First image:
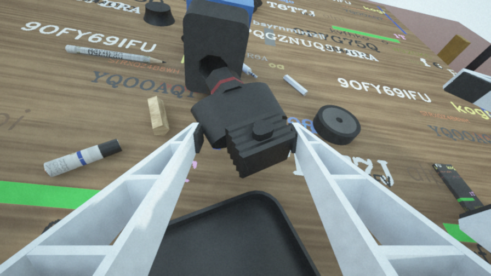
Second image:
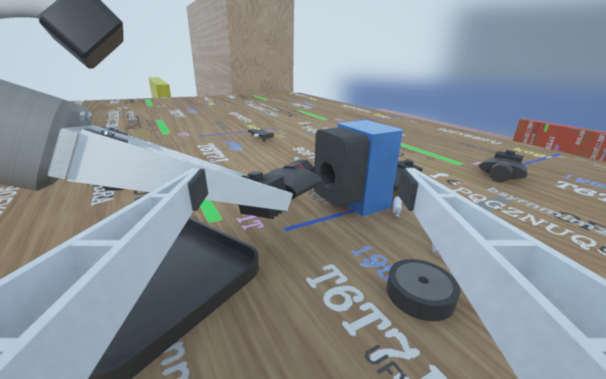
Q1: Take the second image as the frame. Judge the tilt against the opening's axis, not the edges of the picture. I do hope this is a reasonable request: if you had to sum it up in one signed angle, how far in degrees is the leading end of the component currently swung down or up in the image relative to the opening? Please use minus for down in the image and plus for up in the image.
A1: +11°
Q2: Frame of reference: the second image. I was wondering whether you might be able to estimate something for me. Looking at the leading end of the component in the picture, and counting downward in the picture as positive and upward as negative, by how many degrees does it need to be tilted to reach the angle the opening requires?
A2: +11°
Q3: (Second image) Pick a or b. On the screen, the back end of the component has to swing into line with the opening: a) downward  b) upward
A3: b
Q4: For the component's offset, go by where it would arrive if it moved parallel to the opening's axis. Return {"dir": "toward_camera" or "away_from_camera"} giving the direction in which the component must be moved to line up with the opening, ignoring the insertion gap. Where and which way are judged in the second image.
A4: {"dir": "away_from_camera"}
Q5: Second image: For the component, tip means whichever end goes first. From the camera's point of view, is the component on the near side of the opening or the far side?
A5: The near side.
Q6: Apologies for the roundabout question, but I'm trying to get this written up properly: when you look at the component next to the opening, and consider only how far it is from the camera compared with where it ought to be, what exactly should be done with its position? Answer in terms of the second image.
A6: Move it farther from the camera
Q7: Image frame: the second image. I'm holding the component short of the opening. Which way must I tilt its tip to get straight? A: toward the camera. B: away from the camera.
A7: A
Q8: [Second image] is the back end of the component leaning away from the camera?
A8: no
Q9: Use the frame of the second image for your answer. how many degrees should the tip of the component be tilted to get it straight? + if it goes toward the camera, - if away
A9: +24°
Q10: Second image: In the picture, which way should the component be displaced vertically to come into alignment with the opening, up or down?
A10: Down
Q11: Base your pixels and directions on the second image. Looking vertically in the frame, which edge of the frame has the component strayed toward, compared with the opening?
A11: The top edge
